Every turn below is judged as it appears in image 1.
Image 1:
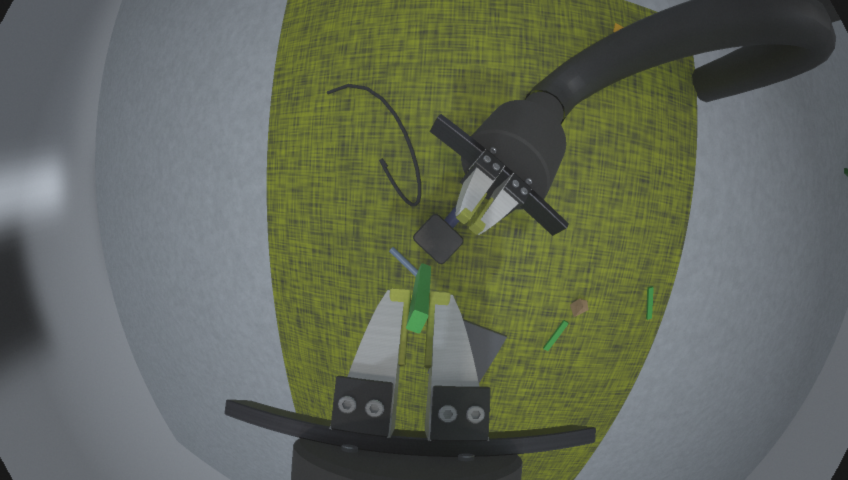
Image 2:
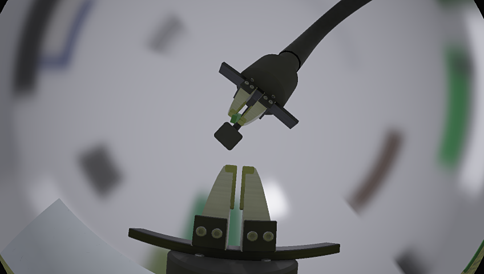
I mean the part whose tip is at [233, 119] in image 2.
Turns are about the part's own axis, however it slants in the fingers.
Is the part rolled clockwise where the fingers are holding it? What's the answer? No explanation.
yes
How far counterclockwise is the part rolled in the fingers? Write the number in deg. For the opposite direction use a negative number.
-18.3
